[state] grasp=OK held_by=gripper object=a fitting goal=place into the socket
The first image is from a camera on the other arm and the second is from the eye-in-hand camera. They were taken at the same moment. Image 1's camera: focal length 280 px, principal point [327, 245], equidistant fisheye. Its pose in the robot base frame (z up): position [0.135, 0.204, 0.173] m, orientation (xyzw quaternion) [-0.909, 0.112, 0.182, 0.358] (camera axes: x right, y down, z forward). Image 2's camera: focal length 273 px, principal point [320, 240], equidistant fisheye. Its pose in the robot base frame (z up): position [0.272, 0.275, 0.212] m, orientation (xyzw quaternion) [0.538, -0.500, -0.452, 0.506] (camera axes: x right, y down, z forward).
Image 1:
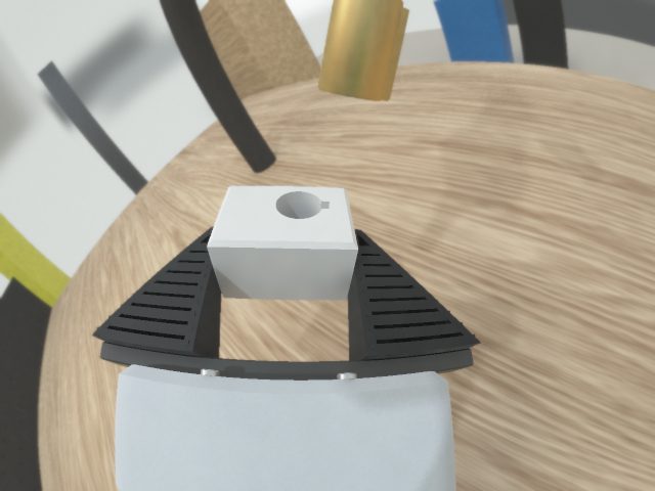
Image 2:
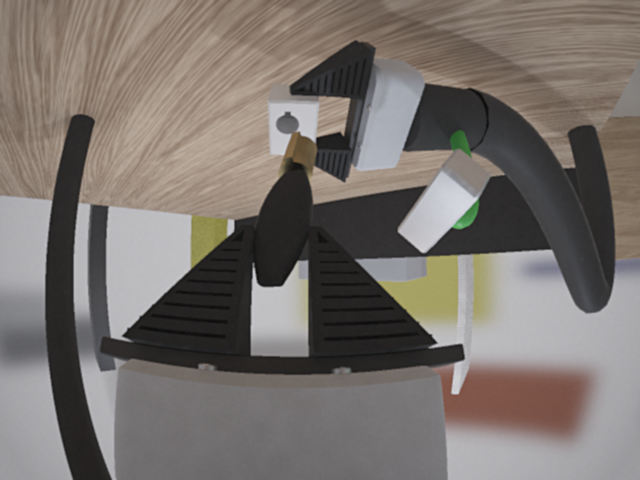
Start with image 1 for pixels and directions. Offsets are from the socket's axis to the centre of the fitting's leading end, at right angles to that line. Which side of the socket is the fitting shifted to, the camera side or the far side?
The camera side, 9 mm.

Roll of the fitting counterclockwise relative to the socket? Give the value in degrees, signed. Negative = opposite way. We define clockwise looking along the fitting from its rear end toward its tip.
20

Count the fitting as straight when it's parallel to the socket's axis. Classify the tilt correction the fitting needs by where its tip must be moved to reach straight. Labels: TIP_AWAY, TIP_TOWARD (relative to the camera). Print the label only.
TIP_AWAY

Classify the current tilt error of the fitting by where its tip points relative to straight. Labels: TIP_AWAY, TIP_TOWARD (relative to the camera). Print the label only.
TIP_TOWARD
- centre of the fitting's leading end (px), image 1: [350, 94]
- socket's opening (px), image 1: [299, 204]
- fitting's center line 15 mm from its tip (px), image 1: [361, 35]
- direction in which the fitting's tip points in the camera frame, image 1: [-0.16, 0.79, 0.59]
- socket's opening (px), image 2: [287, 124]
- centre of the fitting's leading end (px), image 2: [302, 147]
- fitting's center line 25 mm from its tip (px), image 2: [294, 175]
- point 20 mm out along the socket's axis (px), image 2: [285, 141]
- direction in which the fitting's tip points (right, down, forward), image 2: [0.08, -0.77, 0.63]
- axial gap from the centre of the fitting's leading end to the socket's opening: 41 mm
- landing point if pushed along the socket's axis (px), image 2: [303, 110]
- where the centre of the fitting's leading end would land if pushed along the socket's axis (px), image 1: [333, 223]
